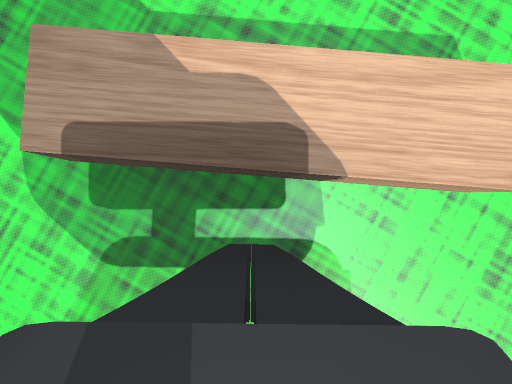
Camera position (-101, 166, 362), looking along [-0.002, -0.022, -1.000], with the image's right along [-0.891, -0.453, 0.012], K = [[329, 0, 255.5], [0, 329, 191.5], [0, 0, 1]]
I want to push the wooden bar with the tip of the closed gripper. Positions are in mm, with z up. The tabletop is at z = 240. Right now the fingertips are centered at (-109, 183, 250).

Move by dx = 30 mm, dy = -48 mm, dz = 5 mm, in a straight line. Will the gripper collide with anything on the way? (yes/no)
yes
